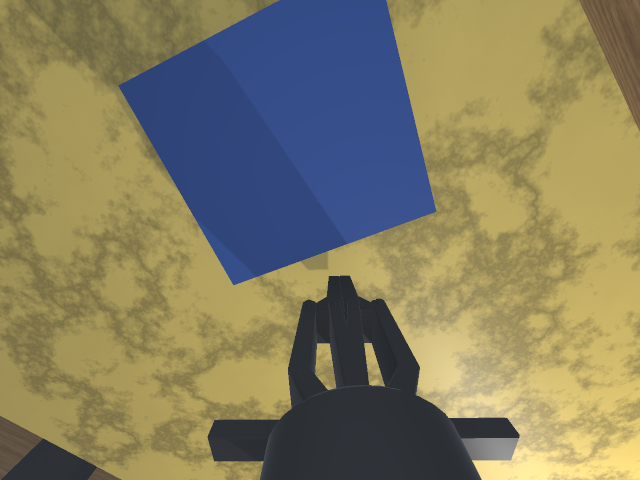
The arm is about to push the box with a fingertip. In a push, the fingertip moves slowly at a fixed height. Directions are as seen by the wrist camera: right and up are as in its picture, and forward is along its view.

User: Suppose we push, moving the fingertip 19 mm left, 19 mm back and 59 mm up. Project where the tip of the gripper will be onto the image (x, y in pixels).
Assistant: [313, 208]

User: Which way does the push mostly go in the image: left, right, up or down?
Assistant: up

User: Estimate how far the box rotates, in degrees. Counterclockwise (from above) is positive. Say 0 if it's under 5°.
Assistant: 0

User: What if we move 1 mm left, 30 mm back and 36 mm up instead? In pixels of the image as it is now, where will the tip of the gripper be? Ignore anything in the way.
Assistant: [341, 242]

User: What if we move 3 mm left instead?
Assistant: [335, 289]

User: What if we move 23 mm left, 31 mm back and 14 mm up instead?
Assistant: [306, 277]

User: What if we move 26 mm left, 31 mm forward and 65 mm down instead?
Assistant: [307, 354]
